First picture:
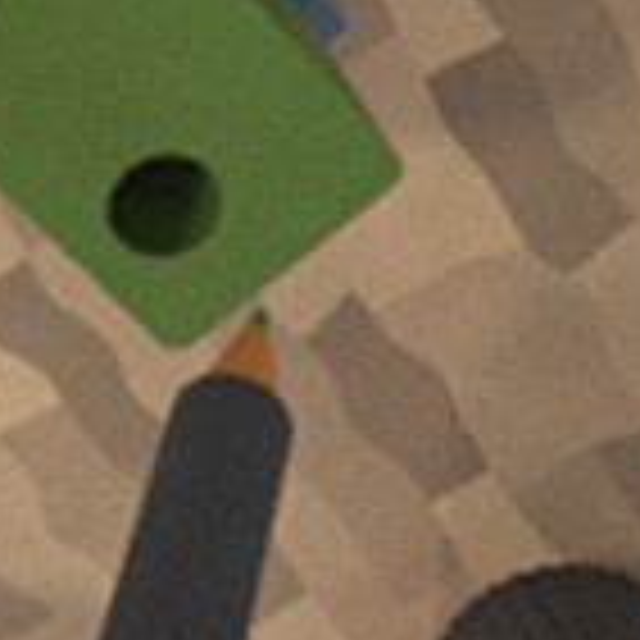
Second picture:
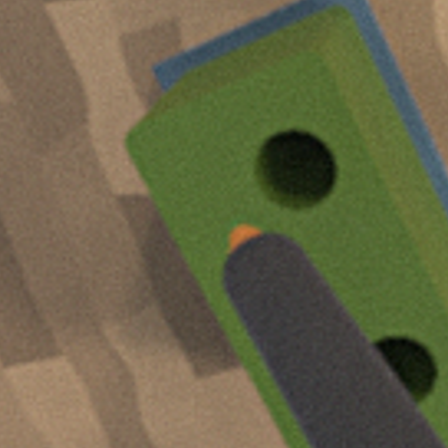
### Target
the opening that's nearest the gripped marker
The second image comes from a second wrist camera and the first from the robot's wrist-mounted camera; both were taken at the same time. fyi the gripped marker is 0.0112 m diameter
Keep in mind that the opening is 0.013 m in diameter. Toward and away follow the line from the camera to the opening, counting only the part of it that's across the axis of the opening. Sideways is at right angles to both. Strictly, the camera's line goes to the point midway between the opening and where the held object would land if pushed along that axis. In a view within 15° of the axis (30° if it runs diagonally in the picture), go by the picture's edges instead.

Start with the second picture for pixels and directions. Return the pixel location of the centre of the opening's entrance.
(295, 170)

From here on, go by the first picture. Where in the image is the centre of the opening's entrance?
(165, 206)

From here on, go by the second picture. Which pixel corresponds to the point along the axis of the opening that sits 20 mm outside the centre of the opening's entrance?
(277, 207)

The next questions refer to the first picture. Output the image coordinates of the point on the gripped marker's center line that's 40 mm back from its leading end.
(190, 574)

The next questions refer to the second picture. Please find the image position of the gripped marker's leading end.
(235, 226)

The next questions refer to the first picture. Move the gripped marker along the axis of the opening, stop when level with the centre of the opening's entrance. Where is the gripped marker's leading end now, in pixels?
(205, 189)

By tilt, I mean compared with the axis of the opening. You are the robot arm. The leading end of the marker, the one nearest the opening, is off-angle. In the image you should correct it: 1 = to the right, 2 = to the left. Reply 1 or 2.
2

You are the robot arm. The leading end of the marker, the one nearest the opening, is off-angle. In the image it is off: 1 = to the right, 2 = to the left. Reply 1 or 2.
1

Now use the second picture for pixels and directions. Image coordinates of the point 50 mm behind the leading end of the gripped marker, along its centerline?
(331, 376)

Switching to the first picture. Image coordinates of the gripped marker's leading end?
(261, 313)

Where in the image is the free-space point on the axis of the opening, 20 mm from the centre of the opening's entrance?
(201, 295)

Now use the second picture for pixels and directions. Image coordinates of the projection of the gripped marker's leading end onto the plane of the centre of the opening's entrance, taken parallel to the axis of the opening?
(264, 172)

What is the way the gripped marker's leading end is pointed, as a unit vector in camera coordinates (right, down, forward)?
[-0.37, -0.36, 0.86]
